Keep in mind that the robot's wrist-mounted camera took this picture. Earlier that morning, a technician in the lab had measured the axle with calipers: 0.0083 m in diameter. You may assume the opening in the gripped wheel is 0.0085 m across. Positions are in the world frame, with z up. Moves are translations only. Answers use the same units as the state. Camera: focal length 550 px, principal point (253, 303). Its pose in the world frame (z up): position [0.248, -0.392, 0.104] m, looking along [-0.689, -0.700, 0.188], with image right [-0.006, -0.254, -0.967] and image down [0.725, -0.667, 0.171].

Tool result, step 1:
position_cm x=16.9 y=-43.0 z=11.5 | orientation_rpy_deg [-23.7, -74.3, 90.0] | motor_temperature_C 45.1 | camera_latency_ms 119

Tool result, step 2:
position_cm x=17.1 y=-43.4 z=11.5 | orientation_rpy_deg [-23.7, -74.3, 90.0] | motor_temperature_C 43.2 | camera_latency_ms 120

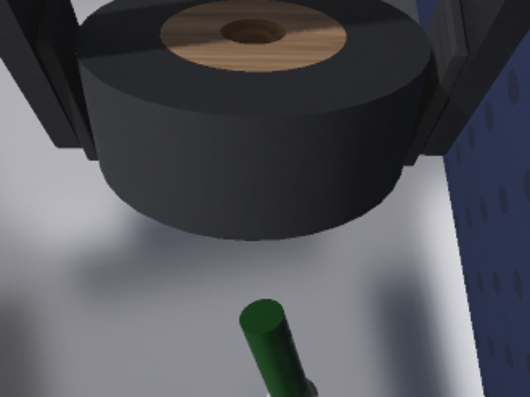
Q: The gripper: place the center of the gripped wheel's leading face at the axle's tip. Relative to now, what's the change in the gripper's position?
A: x=0.8 y=-2.8 z=0.6

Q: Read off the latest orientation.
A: [-23.7, -74.3, 90.0]
